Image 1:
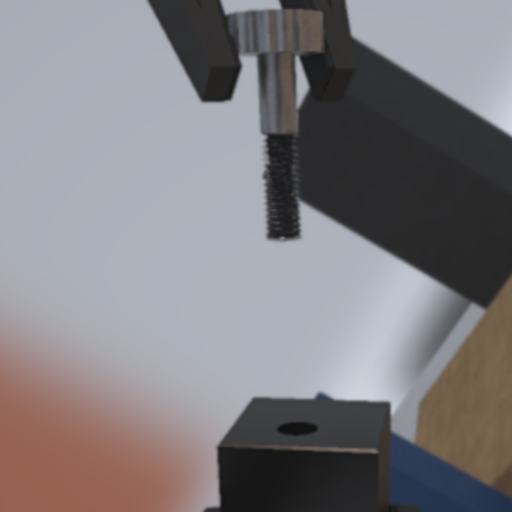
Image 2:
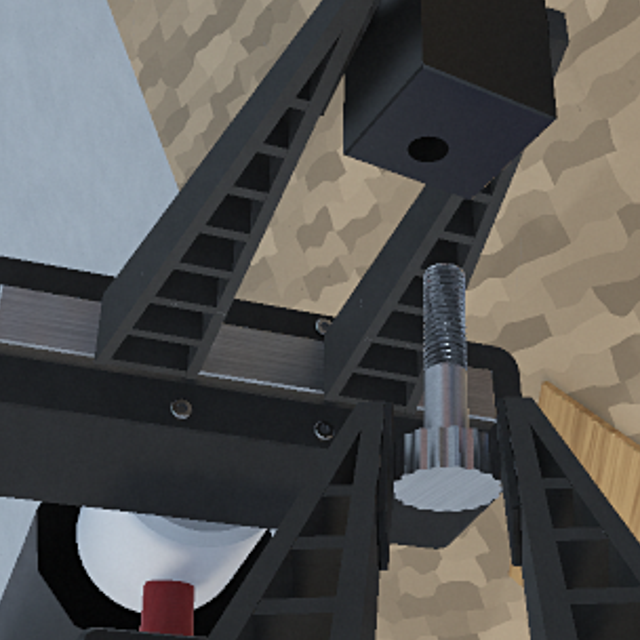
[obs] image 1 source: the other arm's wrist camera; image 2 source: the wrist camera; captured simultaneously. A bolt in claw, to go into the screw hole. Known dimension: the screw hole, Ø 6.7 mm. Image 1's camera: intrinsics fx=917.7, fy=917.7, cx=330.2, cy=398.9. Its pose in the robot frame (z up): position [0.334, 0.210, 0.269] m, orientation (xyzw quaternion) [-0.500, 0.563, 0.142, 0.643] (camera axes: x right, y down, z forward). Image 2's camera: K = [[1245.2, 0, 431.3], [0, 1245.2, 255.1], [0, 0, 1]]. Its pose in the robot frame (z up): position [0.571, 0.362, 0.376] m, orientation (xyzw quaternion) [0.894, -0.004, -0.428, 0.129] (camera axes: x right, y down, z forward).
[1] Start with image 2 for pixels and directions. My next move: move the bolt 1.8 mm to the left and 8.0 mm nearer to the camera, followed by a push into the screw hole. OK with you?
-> Not yet. That move goes the wrong way. Move the bolt 1.8 mm to the left and 8.0 mm further from the camera. Then guide it straight in.
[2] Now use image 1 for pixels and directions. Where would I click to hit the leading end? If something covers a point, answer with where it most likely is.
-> (284, 238)
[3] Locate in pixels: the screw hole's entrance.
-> (297, 428)
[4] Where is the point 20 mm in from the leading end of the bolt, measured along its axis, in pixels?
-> (278, 106)
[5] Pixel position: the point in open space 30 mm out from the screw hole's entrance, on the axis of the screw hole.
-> (293, 240)
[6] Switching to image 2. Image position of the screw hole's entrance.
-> (428, 149)
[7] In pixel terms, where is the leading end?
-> (444, 273)
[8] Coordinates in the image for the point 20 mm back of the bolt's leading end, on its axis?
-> (445, 398)
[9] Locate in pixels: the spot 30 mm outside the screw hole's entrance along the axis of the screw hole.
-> (433, 307)
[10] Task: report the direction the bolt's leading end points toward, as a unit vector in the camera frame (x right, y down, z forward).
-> [-0.01, -0.83, 0.56]
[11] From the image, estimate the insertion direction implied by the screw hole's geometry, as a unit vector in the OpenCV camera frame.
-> [-0.03, -0.83, 0.56]
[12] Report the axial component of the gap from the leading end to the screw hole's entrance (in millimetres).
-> 29.3
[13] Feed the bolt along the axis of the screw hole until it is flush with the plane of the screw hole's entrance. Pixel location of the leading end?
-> (438, 117)
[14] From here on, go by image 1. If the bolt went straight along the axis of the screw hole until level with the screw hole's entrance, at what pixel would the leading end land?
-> (288, 413)
